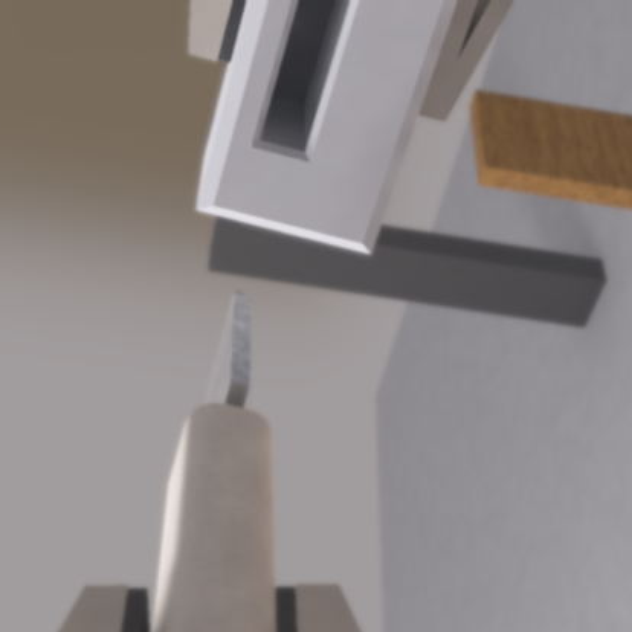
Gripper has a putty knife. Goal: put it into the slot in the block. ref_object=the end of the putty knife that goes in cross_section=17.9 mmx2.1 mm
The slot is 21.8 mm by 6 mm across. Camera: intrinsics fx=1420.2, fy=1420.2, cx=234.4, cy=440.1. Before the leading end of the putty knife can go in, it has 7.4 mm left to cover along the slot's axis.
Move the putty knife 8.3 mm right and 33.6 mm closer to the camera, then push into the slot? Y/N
No. Tilt the putty knife's back end 4° farther from the camera, pivoting on its leading end. Then make that move, and guide it straight in.
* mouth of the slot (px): (306, 65)
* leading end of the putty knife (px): (226, 336)
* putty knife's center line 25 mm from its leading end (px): (221, 425)
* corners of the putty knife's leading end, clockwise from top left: (234, 290), (242, 292), (218, 380), (210, 378)
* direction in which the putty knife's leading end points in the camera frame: [0.01, -0.47, 0.88]
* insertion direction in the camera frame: [0.04, -0.53, 0.84]
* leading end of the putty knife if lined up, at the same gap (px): (306, 85)
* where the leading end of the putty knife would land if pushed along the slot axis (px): (228, 309)
